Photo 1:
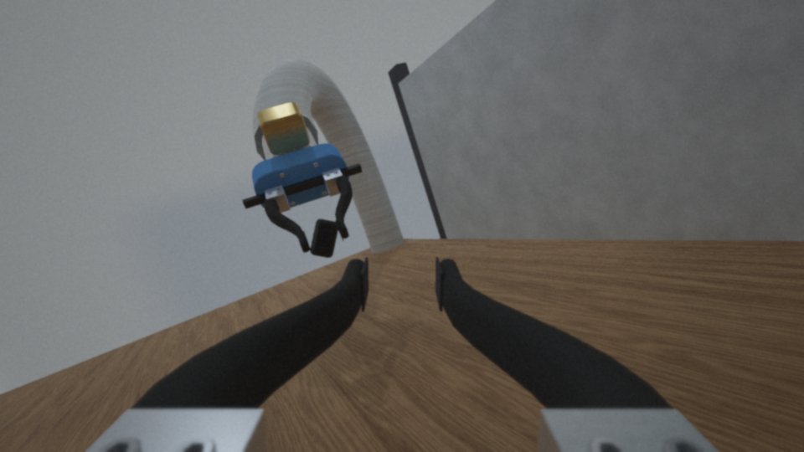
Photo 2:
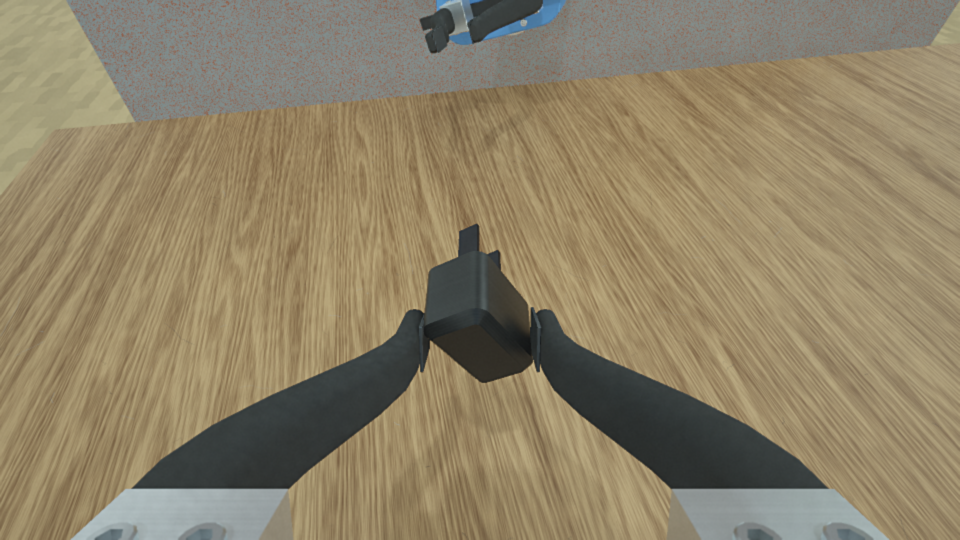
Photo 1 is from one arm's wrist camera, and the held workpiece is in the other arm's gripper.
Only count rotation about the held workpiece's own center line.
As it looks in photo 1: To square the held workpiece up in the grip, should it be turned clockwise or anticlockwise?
Anticlockwise
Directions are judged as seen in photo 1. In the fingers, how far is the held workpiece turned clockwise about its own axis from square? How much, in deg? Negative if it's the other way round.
30.6
